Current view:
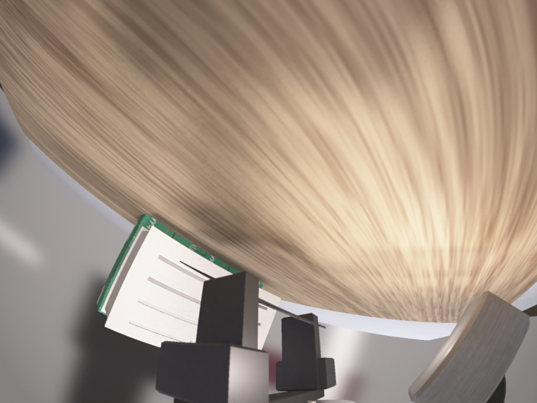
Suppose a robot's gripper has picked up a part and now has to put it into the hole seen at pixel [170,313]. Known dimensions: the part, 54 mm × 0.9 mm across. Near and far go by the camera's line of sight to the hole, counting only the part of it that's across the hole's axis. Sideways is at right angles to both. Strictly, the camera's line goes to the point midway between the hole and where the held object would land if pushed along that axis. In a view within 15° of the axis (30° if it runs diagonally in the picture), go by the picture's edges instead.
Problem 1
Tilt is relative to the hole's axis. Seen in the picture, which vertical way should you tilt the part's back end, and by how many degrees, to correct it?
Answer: Up, 5°
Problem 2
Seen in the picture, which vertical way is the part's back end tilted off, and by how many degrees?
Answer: Down, 5°
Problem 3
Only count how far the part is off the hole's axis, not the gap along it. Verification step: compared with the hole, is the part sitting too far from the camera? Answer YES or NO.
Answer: YES
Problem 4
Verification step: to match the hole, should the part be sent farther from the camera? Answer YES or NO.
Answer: NO
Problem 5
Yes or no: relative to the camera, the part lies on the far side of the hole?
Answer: Yes
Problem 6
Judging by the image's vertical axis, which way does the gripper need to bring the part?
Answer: Down
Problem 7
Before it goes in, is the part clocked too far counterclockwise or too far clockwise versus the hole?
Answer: clockwise
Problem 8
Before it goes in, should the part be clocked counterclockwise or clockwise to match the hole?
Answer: counterclockwise
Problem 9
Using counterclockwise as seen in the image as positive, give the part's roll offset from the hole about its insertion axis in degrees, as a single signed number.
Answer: -2
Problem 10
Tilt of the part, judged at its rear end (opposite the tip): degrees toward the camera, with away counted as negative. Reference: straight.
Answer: 3°
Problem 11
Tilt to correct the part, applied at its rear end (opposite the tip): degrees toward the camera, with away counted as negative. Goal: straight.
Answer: -3°
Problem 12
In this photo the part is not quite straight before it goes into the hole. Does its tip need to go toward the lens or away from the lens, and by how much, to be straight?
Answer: Toward the lens, 3°
